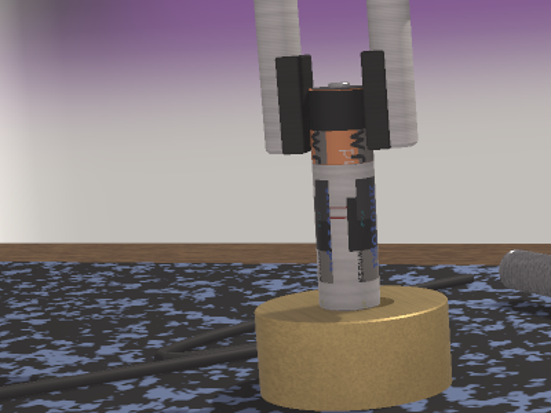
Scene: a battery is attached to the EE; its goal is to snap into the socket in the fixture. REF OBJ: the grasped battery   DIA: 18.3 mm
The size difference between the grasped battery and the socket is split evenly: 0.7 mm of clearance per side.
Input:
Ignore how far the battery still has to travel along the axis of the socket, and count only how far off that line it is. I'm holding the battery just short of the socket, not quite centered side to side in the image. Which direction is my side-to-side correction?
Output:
Rightward.
